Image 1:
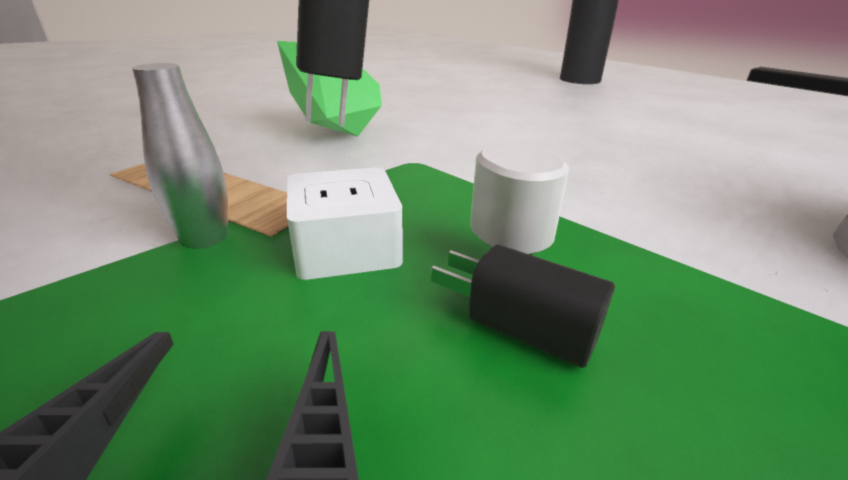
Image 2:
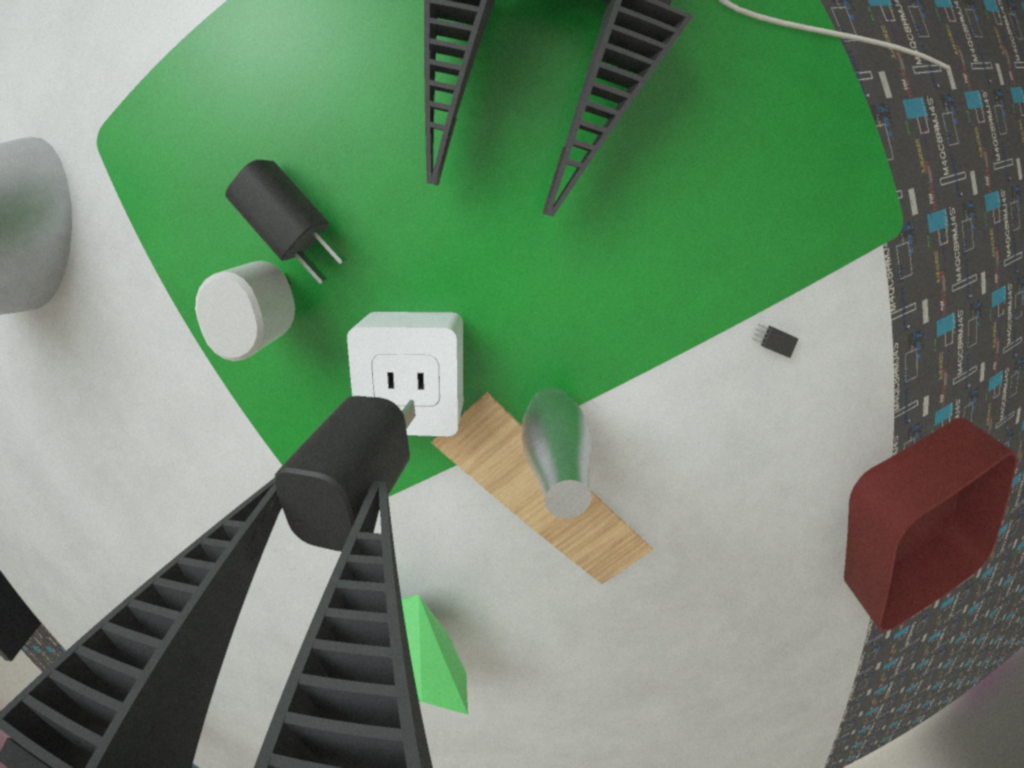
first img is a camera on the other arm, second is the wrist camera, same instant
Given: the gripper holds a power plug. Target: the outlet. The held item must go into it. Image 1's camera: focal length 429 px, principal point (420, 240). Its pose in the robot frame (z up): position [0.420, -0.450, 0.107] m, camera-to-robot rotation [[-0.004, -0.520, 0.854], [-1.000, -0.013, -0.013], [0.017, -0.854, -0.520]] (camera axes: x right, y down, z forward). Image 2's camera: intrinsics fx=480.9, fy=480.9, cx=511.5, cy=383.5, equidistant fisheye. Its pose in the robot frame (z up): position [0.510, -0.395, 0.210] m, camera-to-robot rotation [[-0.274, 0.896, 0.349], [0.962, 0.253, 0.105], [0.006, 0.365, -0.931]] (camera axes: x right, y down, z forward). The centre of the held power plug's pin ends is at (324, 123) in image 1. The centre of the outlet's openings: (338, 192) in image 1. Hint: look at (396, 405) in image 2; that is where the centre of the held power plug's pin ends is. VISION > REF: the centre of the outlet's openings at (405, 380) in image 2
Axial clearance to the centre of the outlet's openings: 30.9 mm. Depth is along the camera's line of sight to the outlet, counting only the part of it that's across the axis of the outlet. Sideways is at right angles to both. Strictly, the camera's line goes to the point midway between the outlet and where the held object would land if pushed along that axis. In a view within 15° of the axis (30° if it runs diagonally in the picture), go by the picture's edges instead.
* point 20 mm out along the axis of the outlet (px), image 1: (334, 147)
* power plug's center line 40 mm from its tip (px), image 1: (332, 7)
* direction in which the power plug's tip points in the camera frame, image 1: [-0.16, 0.90, 0.41]
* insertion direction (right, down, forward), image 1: [-0.02, 0.85, 0.52]
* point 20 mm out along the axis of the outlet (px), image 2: (395, 400)
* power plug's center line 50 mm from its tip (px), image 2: (330, 492)
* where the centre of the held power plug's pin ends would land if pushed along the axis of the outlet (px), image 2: (412, 375)
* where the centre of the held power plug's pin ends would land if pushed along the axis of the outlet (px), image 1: (331, 195)
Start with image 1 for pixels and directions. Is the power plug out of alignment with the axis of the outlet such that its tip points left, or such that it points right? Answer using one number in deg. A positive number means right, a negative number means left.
-10
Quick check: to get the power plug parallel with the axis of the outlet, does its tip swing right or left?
right
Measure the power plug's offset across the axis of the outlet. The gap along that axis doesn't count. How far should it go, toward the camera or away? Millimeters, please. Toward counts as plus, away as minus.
-2.8 mm
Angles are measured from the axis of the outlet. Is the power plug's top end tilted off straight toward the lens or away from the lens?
Away from the lens, 5 degrees.
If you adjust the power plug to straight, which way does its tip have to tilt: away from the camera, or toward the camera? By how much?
Away from the camera, 5 degrees
